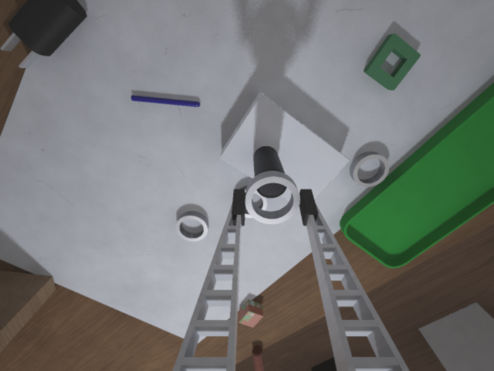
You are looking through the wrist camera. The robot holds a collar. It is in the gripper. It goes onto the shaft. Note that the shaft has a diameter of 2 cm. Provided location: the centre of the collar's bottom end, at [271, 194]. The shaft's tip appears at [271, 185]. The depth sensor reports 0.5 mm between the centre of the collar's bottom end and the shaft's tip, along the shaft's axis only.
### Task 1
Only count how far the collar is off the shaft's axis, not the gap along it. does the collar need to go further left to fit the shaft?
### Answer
no
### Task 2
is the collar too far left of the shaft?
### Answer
yes
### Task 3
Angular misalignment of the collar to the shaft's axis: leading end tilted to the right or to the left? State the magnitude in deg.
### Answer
Right, 1°
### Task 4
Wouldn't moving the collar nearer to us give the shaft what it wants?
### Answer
Yes
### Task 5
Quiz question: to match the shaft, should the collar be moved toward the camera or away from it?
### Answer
Toward it
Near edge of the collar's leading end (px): [266, 171]
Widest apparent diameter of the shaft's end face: 27 px
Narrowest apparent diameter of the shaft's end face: 24 px
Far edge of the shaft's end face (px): [274, 196]
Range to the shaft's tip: 13.7 cm
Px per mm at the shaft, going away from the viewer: 1.5
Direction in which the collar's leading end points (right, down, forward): [0.00, -0.45, 0.89]
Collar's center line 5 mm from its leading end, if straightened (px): [272, 198]
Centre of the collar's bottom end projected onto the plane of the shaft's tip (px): [271, 194]
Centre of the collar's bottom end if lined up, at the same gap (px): [271, 185]
